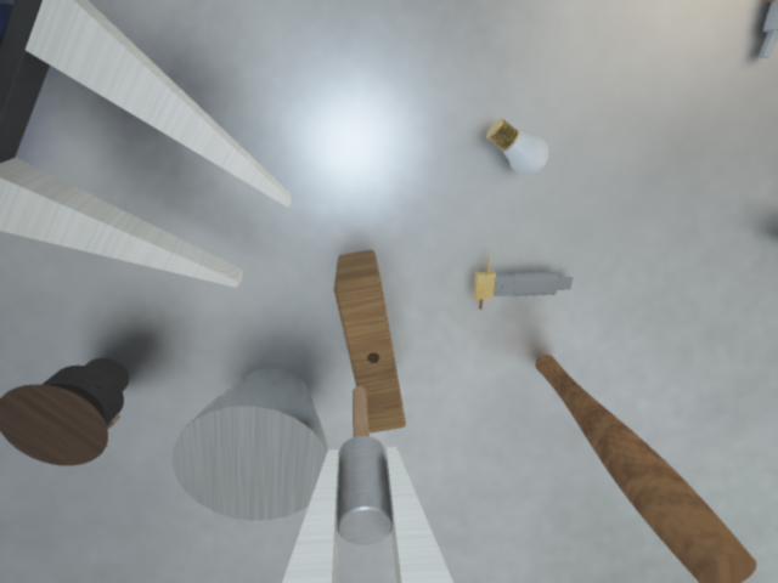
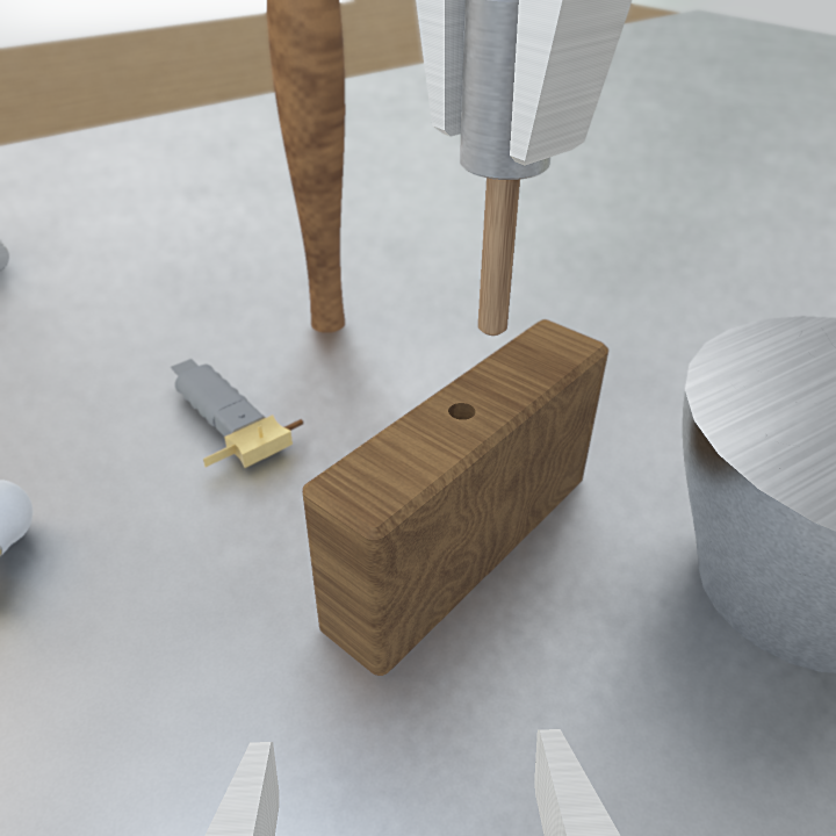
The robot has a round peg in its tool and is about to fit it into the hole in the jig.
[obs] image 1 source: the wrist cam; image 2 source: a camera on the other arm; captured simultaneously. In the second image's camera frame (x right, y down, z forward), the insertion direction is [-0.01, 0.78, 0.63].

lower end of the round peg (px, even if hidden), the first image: (359, 390)
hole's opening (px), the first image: (373, 358)
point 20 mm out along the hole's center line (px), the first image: (375, 381)
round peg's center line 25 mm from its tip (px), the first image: (361, 431)
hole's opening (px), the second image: (461, 411)
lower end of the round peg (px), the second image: (492, 330)
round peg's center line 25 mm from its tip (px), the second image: (500, 219)
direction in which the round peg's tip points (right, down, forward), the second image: [0.00, 0.79, 0.62]
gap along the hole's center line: 2.68 cm
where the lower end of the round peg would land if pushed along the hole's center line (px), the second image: (484, 427)
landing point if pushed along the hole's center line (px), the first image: (358, 358)

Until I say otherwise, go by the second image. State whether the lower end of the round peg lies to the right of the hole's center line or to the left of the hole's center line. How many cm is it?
0.56 cm right

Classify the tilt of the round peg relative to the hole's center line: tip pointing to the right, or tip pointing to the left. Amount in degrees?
0°

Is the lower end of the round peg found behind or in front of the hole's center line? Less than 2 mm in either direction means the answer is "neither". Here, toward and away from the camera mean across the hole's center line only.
in front

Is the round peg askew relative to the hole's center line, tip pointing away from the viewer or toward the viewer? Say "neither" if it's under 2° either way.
neither
